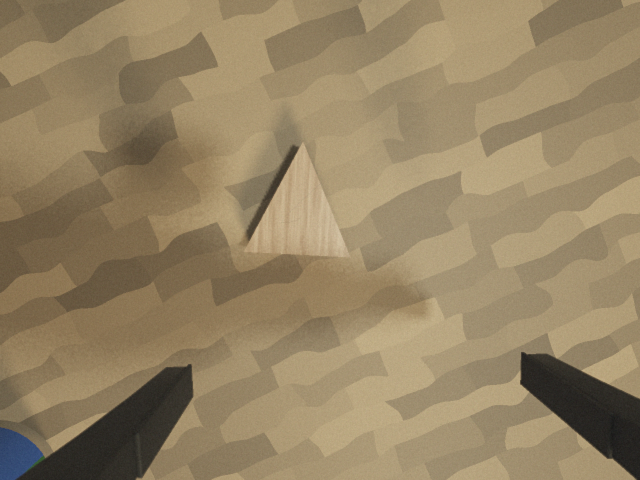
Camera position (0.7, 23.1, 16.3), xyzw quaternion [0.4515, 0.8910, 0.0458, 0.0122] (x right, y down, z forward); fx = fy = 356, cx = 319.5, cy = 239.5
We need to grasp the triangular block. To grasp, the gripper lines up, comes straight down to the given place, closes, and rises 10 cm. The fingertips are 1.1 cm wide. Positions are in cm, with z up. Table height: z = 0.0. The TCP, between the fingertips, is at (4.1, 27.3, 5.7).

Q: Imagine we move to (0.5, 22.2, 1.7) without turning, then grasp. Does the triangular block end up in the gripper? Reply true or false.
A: false

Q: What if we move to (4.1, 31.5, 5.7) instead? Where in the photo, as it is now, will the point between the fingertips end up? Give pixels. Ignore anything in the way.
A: (462, 447)

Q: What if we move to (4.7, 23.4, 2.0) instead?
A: (261, 288)

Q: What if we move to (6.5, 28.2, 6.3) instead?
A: (335, 463)

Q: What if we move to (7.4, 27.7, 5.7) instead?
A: (305, 463)
